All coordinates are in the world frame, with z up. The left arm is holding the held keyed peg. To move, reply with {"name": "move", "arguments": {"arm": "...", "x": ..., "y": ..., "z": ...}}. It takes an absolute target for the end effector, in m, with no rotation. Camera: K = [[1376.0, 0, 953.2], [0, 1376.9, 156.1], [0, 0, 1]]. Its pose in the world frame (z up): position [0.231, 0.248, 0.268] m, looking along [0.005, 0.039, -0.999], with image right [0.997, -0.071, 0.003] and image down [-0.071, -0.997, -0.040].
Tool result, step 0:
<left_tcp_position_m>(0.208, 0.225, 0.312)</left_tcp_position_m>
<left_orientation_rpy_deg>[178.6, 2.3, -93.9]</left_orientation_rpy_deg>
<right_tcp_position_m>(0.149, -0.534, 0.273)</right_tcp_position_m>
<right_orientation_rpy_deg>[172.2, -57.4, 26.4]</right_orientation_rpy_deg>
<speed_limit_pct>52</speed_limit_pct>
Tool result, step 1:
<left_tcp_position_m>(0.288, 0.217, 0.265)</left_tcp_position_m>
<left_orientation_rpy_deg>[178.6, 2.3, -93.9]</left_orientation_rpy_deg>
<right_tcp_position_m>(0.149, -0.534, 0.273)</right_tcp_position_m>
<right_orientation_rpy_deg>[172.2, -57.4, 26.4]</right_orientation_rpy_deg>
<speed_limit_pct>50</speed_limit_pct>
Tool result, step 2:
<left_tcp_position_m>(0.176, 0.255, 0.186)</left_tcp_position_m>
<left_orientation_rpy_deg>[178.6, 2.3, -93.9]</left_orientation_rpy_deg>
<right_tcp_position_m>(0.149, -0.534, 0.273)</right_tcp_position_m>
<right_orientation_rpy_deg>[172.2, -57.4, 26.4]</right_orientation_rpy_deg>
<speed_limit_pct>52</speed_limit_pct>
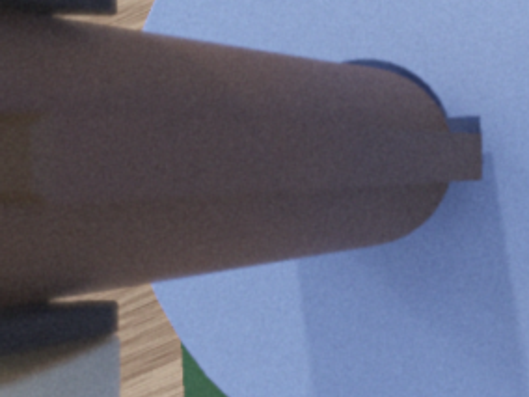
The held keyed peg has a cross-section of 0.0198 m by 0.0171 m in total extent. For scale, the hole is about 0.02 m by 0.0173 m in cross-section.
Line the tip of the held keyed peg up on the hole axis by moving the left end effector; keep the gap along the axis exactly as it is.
{"name": "move", "arguments": {"arm": "left", "x": 0.175, "y": 0.256, "z": 0.186}}
